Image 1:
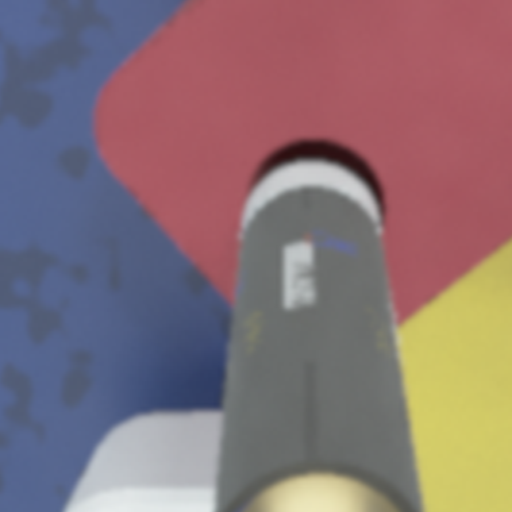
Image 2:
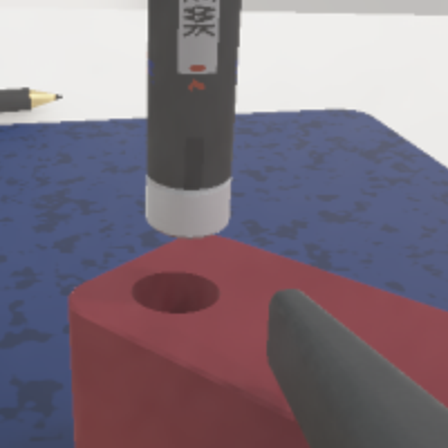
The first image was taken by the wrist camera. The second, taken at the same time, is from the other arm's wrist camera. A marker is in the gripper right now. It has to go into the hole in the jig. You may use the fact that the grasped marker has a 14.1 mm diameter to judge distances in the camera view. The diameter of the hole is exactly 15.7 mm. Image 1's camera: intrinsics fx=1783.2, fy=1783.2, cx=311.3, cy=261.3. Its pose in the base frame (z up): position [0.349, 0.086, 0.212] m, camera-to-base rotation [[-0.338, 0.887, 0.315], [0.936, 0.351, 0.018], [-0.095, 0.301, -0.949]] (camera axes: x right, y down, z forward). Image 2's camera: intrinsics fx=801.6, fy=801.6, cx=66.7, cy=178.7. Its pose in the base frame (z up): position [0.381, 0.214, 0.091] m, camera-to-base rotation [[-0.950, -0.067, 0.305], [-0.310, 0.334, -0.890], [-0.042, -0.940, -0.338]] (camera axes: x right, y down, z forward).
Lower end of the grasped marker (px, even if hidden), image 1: (310, 226)
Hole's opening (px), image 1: (315, 207)
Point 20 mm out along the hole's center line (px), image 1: (296, 261)
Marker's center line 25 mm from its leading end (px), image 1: (312, 305)
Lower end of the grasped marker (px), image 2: (187, 221)
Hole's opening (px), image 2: (175, 291)
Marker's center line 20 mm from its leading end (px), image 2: (190, 112)
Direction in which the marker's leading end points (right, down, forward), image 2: [0.04, 0.90, 0.43]
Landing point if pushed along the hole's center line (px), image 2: (186, 293)
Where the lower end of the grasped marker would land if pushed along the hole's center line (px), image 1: (322, 191)
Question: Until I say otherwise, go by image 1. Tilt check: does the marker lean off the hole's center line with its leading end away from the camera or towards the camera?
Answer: Away
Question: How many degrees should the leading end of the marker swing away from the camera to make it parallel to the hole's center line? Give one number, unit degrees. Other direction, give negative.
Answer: -2.0
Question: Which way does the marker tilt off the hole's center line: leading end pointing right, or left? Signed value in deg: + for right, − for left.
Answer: -5.6
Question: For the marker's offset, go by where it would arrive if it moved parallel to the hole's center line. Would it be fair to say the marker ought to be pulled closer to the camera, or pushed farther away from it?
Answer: pushed
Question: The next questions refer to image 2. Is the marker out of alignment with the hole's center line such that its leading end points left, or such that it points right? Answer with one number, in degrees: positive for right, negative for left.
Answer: -1.1
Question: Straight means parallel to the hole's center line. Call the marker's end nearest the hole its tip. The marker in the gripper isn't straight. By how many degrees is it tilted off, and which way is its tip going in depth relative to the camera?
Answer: 5.8°, tip away from the camera
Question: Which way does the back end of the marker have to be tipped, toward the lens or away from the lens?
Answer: Away from the lens
